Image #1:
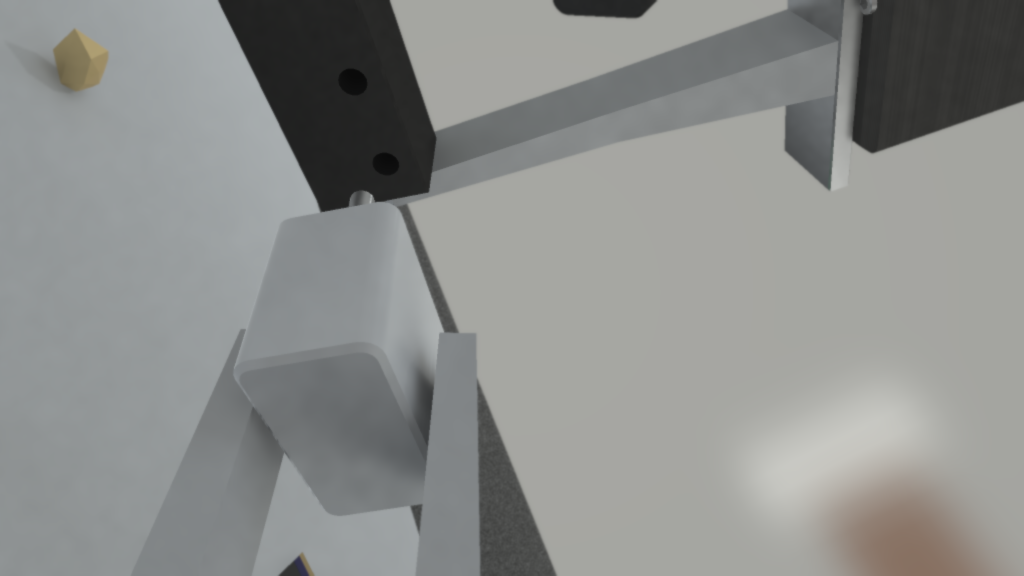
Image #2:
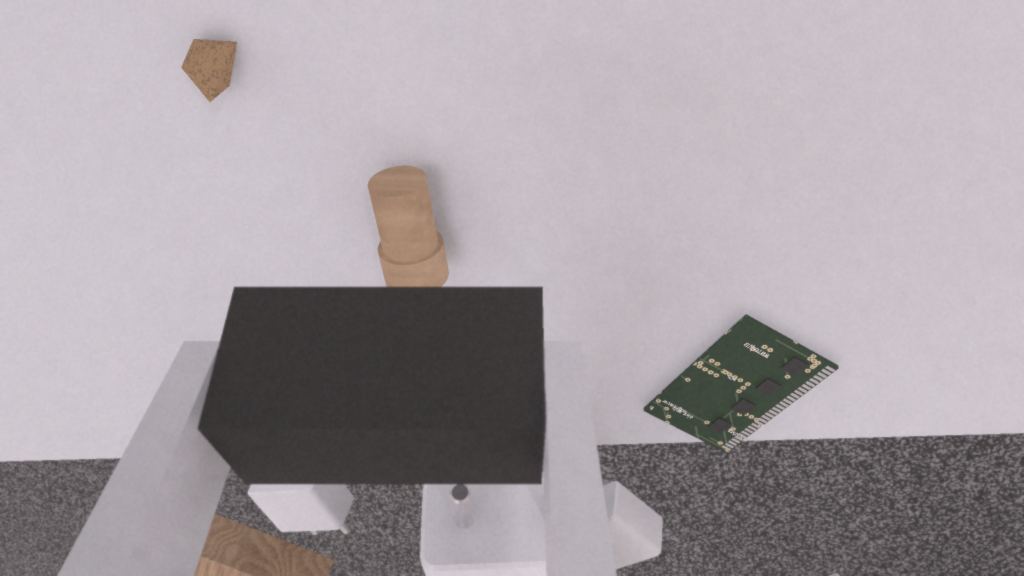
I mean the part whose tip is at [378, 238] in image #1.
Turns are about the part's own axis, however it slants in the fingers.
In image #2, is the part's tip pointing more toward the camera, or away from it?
Toward
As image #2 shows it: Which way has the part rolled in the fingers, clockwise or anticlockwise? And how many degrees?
Clockwise, 12°
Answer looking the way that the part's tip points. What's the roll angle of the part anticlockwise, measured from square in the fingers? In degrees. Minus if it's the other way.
+12
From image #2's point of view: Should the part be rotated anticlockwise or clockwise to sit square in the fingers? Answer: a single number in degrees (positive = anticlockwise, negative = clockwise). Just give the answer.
+12
